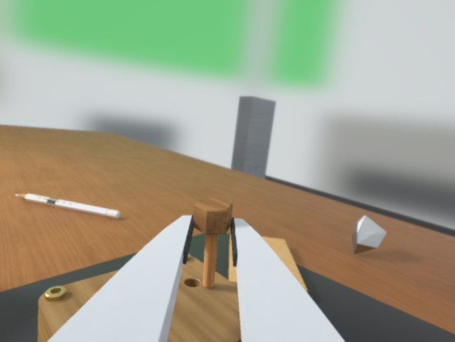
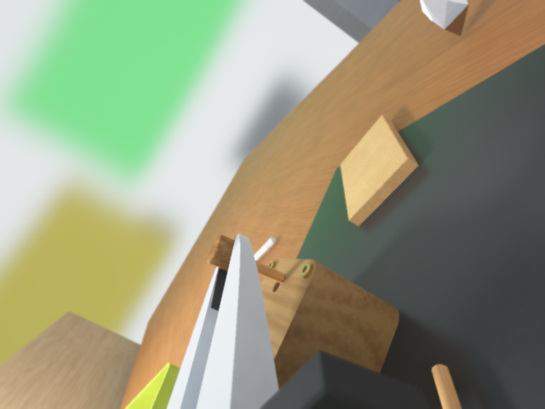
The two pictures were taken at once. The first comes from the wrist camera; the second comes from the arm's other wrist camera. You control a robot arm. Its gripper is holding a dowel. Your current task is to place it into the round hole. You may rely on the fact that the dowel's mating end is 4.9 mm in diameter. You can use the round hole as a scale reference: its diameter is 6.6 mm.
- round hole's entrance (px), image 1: x=192, y=282
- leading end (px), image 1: x=208, y=285
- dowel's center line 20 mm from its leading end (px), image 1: x=211, y=241
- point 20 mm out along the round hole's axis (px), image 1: x=197, y=237
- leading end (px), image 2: x=283, y=278
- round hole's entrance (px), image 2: x=276, y=285
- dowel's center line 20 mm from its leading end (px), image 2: x=246, y=262
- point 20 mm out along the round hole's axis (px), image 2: x=241, y=266
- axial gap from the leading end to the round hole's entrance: 0.3 mm
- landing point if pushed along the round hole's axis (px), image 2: x=284, y=279
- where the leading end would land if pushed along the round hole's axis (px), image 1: x=208, y=286

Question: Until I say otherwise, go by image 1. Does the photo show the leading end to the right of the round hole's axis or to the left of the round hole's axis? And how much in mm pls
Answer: 6.8 mm right

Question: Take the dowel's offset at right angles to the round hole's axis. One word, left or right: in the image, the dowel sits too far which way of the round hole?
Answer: right

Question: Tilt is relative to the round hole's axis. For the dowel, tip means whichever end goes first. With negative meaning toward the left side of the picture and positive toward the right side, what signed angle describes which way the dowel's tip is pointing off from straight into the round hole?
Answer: +2.7°

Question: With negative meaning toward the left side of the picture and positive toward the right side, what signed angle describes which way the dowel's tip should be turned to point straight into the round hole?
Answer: -2.7°

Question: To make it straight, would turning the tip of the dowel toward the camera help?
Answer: Yes

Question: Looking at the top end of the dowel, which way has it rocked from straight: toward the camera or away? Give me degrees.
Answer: Toward the camera, 5.3°

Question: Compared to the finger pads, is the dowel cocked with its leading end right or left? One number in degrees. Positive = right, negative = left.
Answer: 0.0

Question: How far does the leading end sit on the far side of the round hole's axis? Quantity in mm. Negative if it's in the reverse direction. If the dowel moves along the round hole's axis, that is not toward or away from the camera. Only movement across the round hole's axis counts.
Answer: -1.7

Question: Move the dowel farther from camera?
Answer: Yes
